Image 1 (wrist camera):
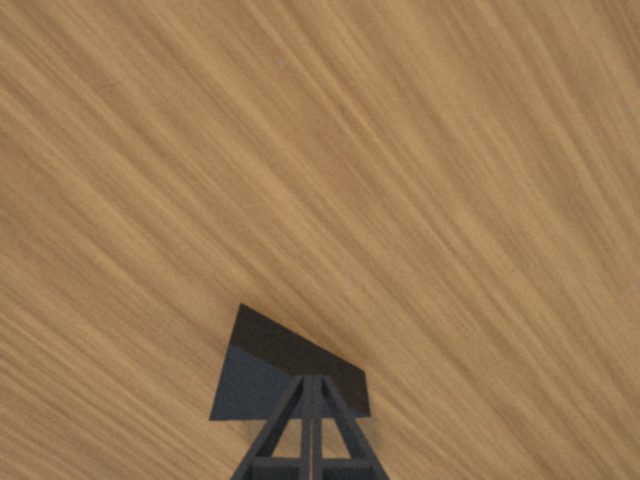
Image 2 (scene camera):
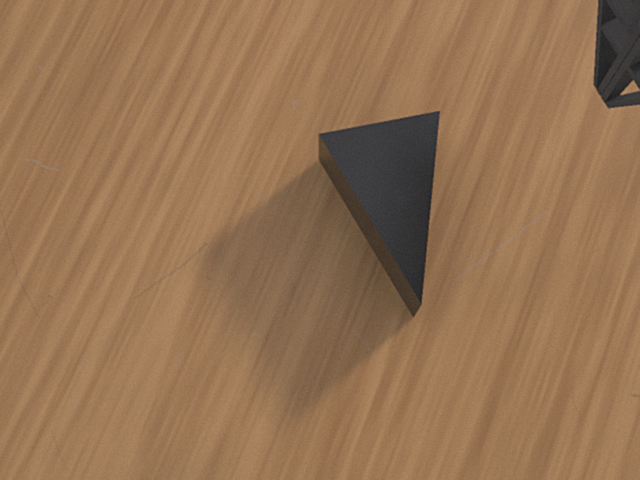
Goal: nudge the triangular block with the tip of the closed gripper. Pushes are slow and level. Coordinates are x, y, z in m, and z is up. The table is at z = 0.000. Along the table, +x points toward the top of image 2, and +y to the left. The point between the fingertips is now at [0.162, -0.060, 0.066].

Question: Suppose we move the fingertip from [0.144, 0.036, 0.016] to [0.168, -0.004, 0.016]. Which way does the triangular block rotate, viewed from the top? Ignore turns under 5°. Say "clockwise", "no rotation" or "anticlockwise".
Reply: clockwise
